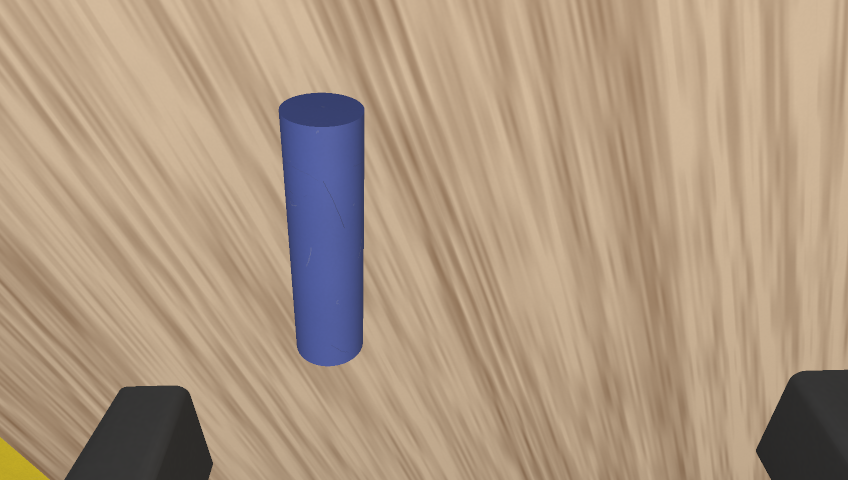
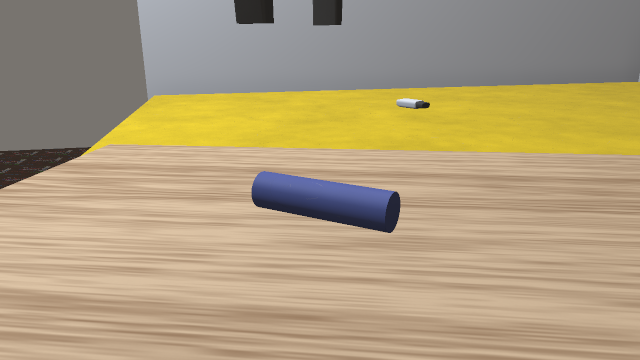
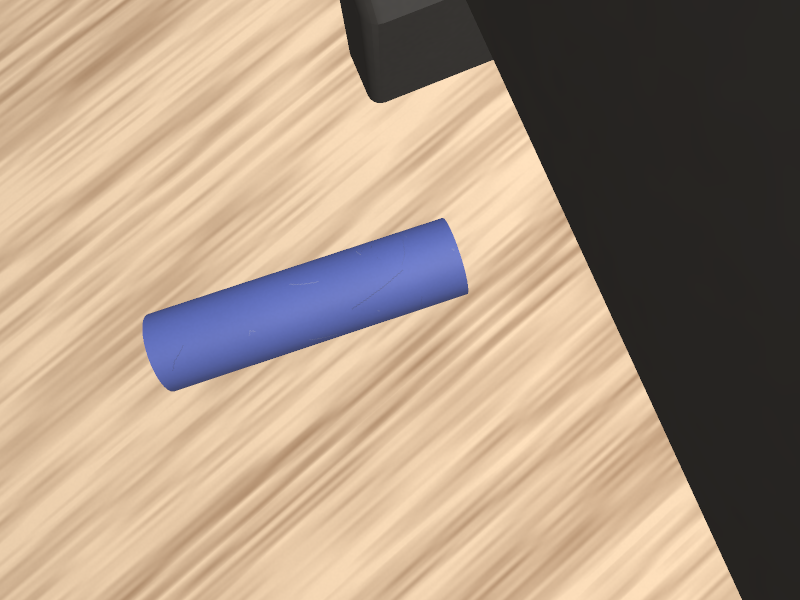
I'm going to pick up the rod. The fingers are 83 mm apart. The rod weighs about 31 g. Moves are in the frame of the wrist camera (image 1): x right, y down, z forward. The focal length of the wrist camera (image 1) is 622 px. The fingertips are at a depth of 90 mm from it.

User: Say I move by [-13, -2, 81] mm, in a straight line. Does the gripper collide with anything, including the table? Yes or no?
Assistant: No

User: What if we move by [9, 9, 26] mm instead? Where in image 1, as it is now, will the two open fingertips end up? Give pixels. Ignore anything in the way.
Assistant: [302, 434] and [743, 424]

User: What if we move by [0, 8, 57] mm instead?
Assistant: [288, 390] and [637, 382]
